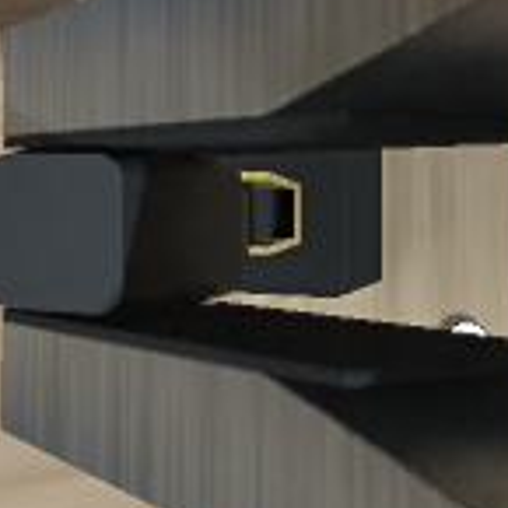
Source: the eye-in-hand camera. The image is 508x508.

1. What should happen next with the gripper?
Shift the held plug 2.4 mm to the left and 0.8 mm toward the top of the picture. Then slide it straight in.
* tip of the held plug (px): (211, 224)
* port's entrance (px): (261, 213)
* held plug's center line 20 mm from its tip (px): (146, 227)
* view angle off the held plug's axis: 15°

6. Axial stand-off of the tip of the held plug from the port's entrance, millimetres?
Unclear when looking along the axis: probably 28 to 44 mm. A look from the side would help.
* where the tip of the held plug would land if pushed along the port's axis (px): (281, 220)
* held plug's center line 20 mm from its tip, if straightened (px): (146, 228)
